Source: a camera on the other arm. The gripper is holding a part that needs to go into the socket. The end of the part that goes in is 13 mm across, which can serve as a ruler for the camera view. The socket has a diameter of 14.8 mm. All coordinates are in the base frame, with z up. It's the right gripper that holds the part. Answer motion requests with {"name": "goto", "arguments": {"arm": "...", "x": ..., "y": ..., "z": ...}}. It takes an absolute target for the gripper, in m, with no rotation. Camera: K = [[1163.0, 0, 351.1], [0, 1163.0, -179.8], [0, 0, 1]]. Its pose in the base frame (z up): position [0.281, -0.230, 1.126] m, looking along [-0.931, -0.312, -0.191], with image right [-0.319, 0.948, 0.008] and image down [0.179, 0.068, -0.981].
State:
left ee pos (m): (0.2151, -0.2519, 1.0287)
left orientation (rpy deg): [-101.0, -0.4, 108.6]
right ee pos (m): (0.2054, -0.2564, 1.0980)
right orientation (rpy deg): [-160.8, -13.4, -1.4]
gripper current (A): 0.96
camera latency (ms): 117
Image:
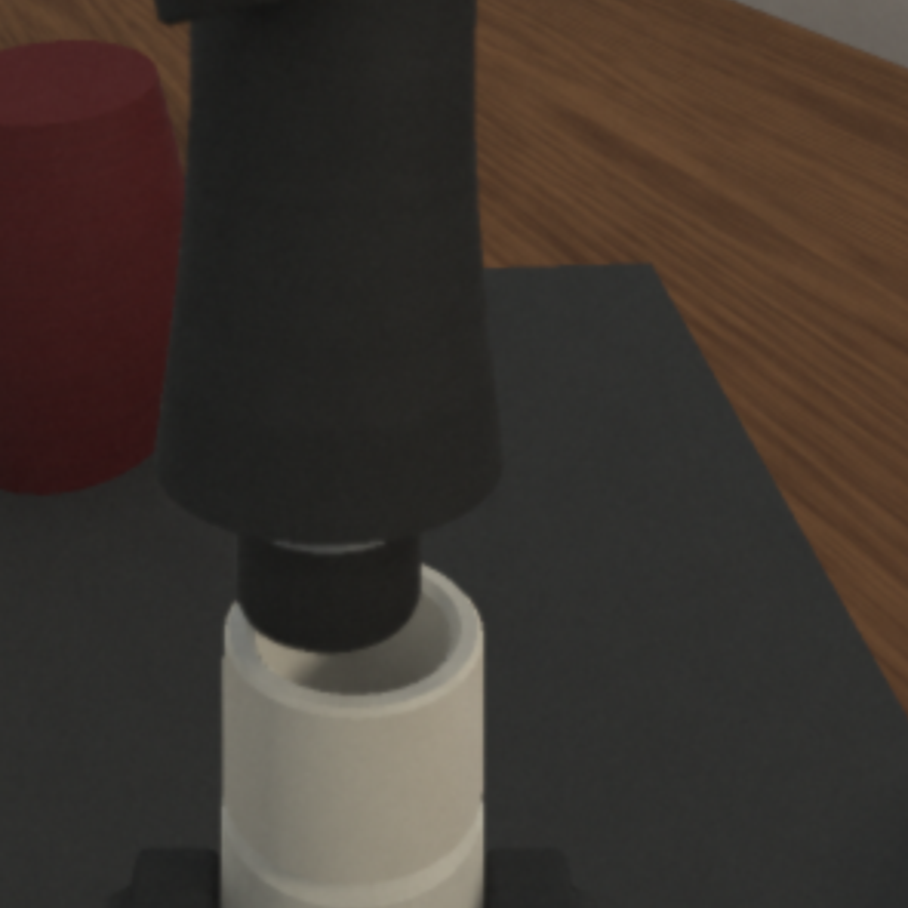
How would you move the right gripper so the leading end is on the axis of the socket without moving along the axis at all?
{"name": "goto", "arguments": {"arm": "right", "x": 0.1986, "y": -0.2568, "z": 1.0963}}
